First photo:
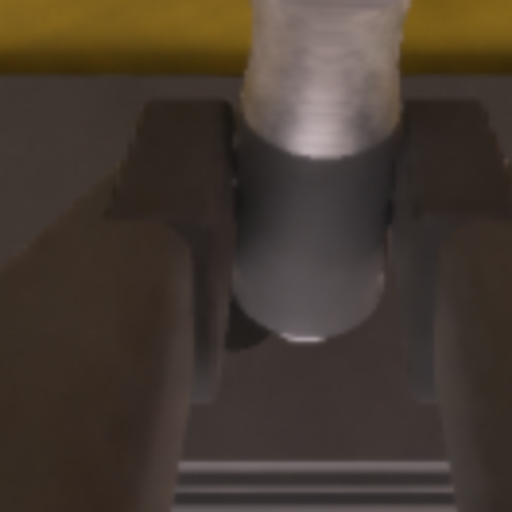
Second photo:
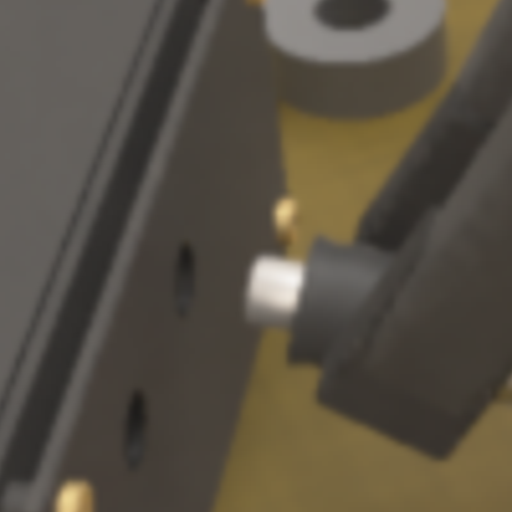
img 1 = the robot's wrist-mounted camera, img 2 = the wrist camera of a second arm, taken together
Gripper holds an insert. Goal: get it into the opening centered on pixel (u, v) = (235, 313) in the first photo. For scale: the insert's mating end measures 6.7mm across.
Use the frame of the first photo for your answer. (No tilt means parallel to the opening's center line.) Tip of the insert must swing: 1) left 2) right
2

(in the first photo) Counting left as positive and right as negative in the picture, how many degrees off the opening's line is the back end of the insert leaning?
-4°

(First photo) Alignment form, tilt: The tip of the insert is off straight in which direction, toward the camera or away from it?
The tip is off straight by 10° toward the camera.

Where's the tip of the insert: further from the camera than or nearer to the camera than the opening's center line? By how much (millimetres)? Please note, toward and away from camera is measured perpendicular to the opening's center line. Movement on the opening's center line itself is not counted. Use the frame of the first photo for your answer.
Nearer, 5.6 mm

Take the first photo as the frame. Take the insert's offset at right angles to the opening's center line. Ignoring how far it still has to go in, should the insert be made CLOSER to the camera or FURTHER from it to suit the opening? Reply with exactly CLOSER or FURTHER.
FURTHER

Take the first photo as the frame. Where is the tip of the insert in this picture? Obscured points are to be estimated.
(304, 313)

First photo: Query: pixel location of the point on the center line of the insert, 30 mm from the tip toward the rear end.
(324, 56)

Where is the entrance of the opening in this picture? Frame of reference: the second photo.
(185, 280)

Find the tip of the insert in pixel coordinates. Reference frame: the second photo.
(253, 289)

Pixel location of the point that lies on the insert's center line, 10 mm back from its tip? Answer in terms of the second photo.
(352, 310)

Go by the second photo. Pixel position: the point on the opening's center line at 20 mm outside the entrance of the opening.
(378, 287)

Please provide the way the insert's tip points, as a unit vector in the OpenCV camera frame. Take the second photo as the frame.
[-0.98, -0.21, 0.02]

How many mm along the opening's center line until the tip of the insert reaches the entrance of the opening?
9.0 mm

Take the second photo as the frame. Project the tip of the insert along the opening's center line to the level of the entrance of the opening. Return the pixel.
(164, 286)

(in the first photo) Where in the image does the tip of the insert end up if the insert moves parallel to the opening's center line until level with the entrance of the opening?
(305, 360)
